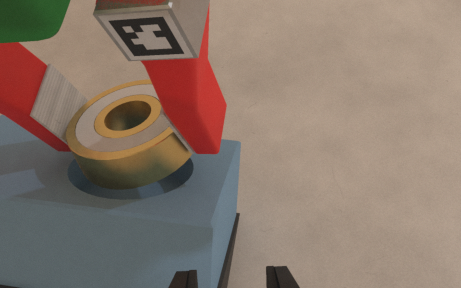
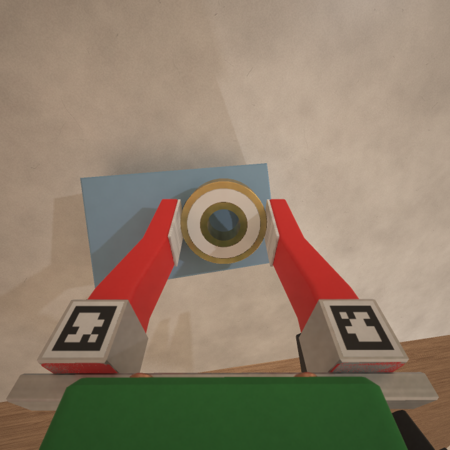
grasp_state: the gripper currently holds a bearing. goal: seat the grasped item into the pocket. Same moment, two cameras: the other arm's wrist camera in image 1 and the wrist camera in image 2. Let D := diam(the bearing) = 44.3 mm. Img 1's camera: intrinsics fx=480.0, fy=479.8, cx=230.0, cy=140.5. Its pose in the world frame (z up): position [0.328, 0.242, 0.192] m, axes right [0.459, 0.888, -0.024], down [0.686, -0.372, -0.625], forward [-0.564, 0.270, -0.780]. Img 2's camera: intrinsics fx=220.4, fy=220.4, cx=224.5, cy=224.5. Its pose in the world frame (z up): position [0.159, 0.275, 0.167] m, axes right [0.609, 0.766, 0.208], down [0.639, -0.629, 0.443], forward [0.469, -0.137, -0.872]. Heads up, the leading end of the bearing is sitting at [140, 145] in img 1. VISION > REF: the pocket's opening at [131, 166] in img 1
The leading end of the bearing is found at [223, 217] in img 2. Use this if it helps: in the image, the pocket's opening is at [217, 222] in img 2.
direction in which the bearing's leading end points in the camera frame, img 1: [0.19, 0.75, 0.63]
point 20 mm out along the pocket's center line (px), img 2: [223, 222]
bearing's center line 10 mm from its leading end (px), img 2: [223, 223]
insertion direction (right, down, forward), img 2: [-0.17, 0.00, 0.99]
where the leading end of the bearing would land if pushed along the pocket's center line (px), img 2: [221, 218]
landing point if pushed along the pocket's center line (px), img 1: [140, 164]
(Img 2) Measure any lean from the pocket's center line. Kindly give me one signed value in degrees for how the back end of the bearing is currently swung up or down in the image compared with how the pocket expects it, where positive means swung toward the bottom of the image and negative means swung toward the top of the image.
+18°
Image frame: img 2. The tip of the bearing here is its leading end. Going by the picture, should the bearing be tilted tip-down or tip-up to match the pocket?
tip-down
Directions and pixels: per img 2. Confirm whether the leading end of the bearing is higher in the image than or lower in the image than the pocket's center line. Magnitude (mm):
higher, 3 mm
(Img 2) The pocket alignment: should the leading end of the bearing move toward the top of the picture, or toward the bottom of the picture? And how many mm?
down, 3 mm
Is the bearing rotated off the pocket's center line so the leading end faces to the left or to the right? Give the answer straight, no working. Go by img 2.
right
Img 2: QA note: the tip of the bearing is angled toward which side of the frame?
Right
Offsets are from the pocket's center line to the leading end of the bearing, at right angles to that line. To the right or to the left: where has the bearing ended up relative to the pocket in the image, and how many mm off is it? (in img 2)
To the right, 2 mm
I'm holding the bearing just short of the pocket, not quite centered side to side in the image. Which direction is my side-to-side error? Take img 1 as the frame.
Rightward.
